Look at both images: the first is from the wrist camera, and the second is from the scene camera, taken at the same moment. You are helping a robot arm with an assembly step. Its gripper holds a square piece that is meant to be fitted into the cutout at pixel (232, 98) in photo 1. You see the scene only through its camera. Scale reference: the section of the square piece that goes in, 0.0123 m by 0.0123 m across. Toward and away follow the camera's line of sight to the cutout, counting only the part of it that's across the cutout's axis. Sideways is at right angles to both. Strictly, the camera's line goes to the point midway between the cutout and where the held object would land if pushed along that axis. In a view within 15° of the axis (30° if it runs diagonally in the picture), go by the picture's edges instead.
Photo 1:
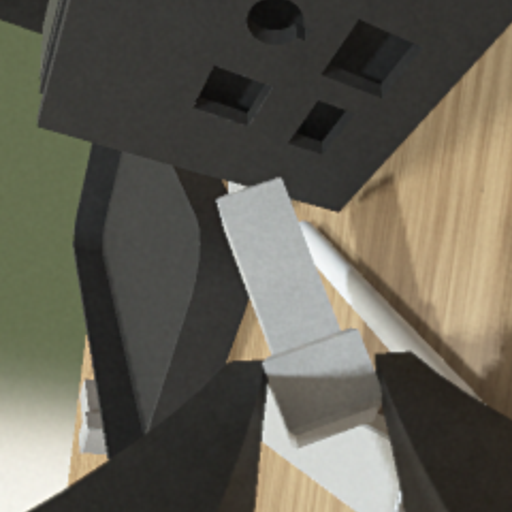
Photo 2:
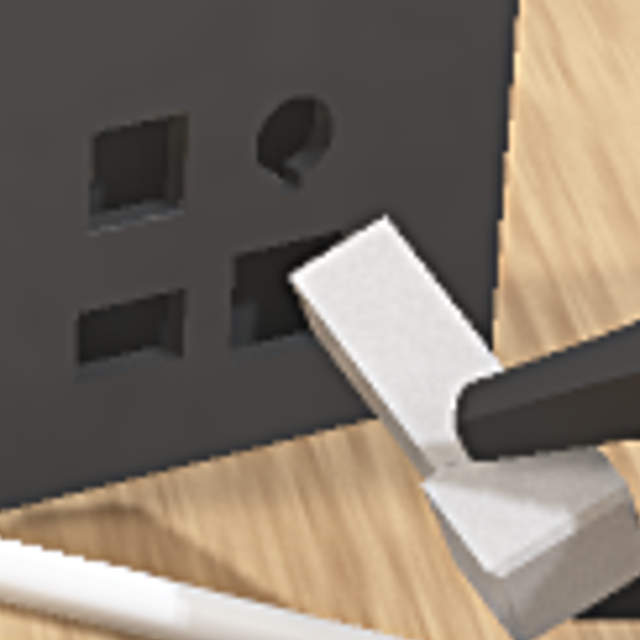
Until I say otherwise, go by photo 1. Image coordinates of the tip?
(250, 202)
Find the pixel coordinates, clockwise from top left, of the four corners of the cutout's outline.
(214, 66), (272, 87), (247, 126), (192, 108)
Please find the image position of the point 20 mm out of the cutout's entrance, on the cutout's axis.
(234, 178)
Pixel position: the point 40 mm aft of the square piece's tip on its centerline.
(326, 399)
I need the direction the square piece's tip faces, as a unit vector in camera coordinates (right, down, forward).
[-0.35, -0.92, 0.15]
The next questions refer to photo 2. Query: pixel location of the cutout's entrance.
(138, 173)
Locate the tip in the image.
(347, 271)
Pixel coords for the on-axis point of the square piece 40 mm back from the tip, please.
(547, 534)
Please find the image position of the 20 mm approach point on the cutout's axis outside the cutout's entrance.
(235, 246)
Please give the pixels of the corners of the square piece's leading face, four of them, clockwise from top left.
(293, 272), (379, 219), (399, 270), (315, 323)
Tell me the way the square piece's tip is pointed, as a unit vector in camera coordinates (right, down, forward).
[-0.39, -0.62, 0.68]
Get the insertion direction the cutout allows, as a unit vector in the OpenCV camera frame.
[-0.40, -0.34, 0.85]
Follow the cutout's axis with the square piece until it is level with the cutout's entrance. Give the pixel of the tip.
(195, 159)
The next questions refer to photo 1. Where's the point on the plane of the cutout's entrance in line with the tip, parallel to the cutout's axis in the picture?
(245, 72)
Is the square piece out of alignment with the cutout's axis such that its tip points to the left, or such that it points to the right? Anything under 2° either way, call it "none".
Left
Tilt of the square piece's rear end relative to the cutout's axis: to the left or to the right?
Right
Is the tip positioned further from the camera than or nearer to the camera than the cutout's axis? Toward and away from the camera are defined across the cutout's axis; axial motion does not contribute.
Nearer
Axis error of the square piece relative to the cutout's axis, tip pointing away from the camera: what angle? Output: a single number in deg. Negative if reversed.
-8
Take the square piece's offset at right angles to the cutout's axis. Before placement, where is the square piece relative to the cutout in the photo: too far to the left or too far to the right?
It's too far to the right.
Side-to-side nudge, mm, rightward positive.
-3.0 mm
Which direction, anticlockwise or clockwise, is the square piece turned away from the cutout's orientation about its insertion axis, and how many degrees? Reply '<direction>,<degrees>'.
anticlockwise,30
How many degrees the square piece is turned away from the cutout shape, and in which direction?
30° counterclockwise
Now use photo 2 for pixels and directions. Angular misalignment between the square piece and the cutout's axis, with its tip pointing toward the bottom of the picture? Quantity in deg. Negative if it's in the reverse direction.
-14
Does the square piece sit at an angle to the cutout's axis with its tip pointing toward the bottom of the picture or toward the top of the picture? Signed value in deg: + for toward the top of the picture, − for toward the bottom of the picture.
+14
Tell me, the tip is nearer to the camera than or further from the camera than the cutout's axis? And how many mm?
Further, 5.5 mm
